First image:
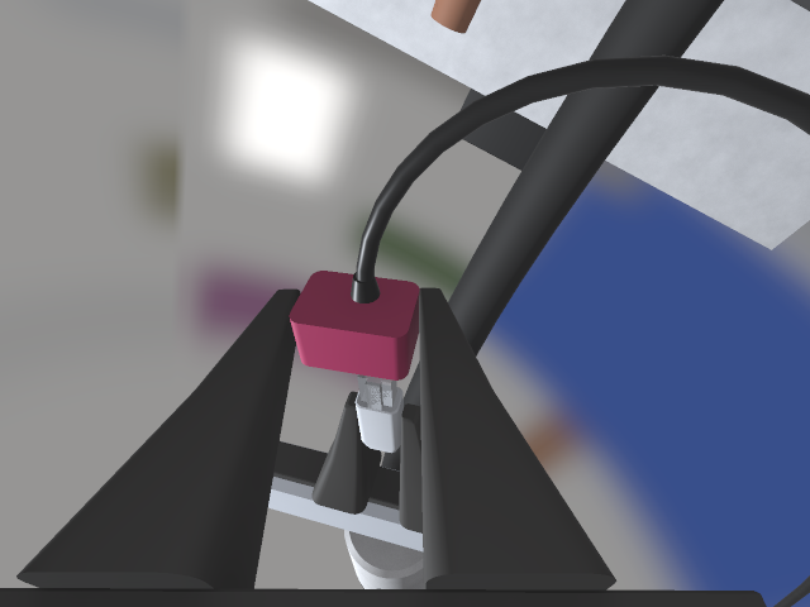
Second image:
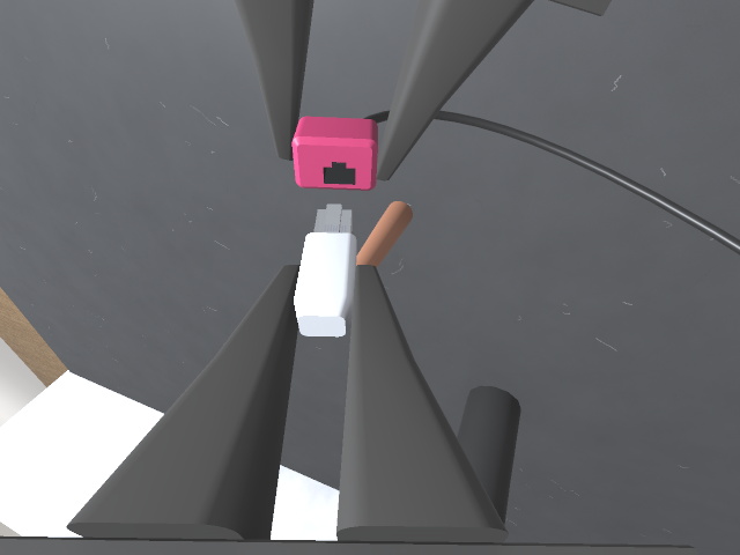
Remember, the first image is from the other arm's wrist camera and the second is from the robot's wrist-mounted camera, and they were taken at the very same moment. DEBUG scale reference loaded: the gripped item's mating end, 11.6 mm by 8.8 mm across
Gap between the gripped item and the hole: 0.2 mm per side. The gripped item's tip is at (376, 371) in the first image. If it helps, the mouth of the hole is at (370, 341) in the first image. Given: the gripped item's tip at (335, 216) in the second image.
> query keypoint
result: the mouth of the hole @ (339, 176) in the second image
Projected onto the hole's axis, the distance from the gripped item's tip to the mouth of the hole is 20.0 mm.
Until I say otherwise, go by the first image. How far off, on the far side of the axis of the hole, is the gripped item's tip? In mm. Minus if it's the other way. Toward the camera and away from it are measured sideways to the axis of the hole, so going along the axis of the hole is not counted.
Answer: 4.1
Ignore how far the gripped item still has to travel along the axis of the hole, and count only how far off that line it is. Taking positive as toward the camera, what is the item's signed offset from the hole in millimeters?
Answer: -4.1 mm
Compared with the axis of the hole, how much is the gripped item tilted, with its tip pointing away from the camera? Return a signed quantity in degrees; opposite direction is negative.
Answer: -2
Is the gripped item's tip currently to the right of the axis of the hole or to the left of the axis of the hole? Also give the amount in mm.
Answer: 1.2 mm right
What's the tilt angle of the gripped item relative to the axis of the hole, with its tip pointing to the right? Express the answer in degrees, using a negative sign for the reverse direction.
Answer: 0
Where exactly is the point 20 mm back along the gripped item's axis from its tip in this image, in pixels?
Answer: (380, 404)
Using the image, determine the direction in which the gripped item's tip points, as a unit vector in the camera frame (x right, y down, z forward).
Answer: [-0.02, -0.71, -0.71]
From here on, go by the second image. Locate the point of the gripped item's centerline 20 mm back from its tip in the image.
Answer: (330, 256)
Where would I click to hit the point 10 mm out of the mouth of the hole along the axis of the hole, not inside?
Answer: (337, 190)
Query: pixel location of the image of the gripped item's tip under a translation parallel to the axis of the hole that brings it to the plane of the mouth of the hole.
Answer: (339, 185)
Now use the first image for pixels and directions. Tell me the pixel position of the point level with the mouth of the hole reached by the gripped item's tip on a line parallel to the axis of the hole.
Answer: (373, 330)
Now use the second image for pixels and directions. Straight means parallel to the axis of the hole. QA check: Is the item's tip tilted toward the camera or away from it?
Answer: The tip is tilted 2° toward the camera.
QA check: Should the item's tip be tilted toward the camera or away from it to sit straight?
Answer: The tip should be tilted 2° away from the camera.
